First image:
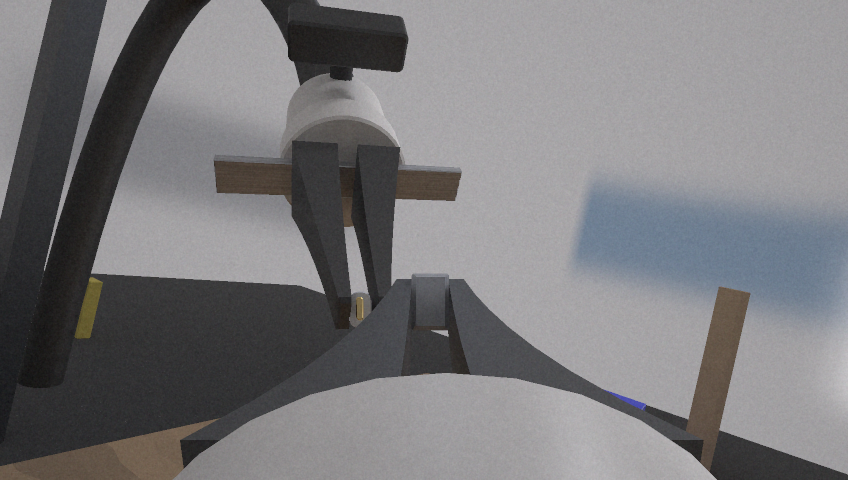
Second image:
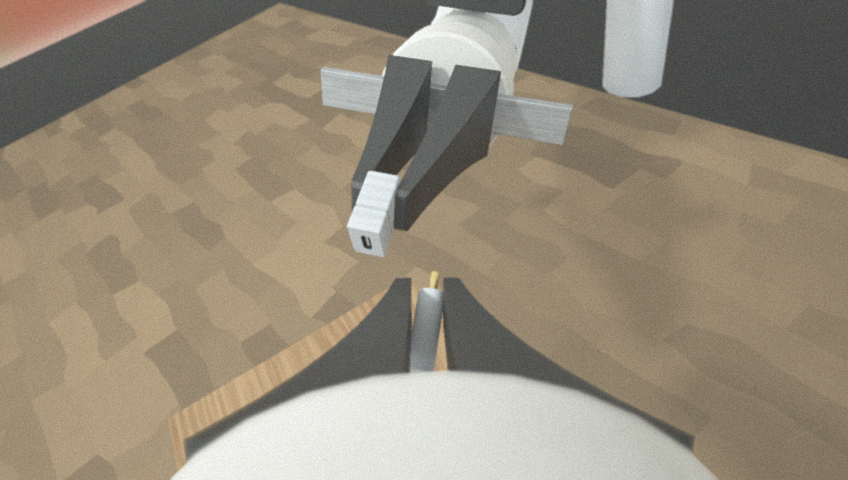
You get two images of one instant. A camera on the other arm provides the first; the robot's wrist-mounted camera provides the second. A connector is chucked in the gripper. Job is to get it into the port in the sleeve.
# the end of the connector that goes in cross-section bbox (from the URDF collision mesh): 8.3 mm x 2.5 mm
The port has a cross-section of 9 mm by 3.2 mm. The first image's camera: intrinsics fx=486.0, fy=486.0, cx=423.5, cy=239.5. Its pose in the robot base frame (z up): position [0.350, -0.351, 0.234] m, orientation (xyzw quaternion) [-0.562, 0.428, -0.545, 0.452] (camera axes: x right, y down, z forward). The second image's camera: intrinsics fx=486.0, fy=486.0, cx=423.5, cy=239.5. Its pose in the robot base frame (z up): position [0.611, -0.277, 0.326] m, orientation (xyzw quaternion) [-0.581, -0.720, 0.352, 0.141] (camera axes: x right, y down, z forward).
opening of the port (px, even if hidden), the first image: (429, 305)
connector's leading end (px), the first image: (359, 308)
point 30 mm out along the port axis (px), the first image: (428, 308)
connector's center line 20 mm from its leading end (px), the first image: (361, 311)
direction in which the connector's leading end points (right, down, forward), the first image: [0.09, -0.20, -0.98]
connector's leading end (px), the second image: (434, 276)
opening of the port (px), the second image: (366, 242)
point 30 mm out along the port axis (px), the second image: (336, 326)
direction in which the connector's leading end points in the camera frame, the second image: [0.16, -0.87, 0.47]
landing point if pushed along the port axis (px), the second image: (439, 259)
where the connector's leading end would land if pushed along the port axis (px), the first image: (357, 307)
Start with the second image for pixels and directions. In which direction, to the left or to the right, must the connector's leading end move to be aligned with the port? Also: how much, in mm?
25 mm left
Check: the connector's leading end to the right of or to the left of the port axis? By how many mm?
25 mm right
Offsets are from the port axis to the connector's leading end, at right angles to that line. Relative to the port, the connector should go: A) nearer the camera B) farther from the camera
B
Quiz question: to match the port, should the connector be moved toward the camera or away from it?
Away from it
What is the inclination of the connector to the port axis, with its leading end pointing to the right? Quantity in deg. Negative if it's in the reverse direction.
-5
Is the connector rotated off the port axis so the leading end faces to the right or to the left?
left
